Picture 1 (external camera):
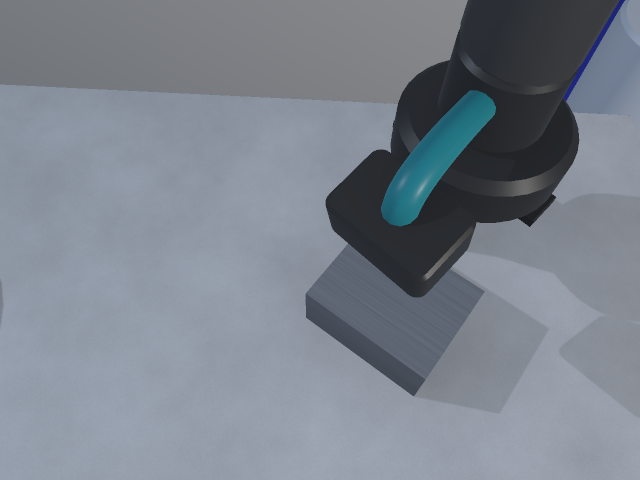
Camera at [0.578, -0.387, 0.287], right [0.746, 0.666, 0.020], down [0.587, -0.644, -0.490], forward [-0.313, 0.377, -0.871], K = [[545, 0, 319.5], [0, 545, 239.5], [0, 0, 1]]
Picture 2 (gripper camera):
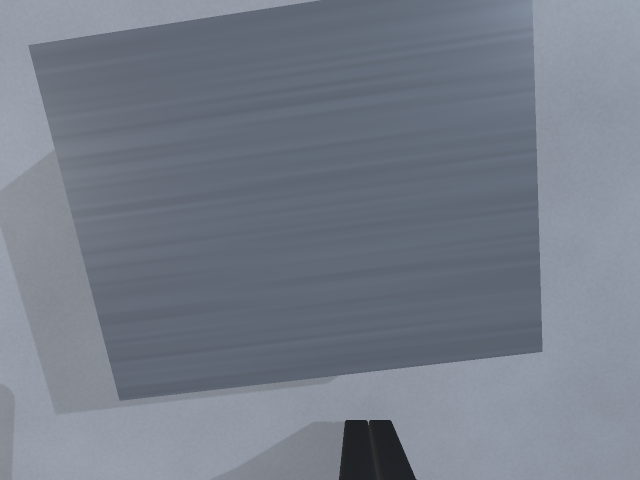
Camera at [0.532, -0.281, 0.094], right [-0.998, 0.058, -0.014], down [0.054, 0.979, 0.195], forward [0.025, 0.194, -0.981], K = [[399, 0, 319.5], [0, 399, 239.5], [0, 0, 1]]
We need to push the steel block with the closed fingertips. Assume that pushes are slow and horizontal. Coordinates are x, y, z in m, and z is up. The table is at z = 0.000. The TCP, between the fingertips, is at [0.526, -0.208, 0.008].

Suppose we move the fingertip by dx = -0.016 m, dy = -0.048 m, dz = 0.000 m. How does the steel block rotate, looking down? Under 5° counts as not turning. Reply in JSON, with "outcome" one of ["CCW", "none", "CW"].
{"outcome": "CCW"}

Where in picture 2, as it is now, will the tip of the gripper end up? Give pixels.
[431, 268]

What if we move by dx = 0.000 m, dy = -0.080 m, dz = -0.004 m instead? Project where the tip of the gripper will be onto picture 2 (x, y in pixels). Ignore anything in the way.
[353, 125]
